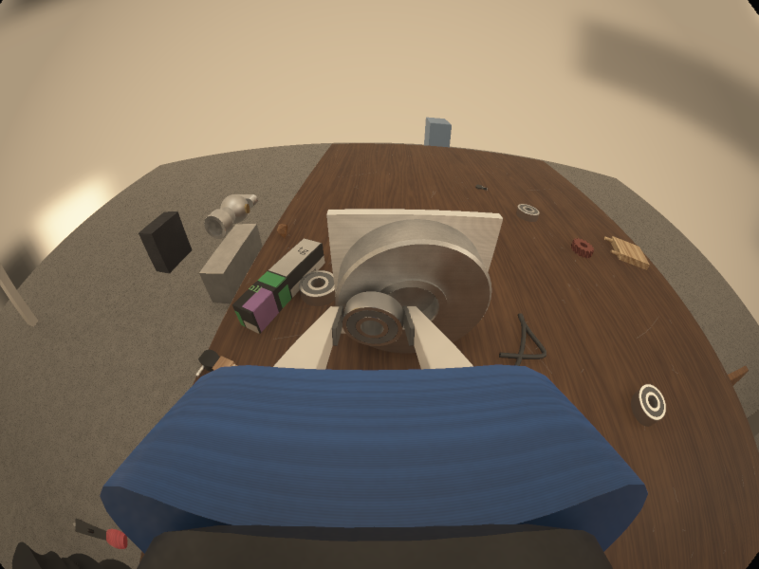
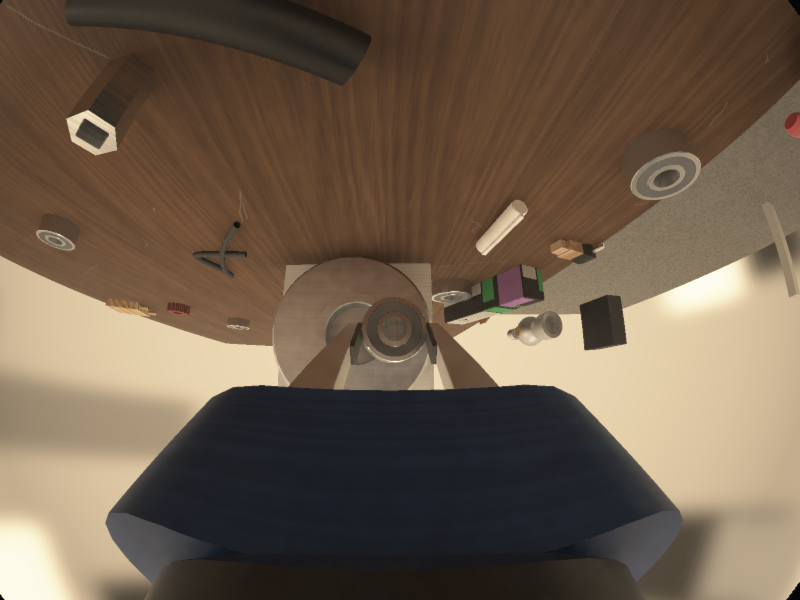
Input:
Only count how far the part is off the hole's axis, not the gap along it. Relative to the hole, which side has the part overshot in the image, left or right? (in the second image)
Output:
Right
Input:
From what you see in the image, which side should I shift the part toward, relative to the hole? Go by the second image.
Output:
The left
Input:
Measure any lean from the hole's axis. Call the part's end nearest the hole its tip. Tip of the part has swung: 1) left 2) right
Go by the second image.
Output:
1
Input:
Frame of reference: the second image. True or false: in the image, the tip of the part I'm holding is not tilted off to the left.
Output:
False
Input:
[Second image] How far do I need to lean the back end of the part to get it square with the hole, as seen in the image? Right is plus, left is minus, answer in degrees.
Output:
-7°
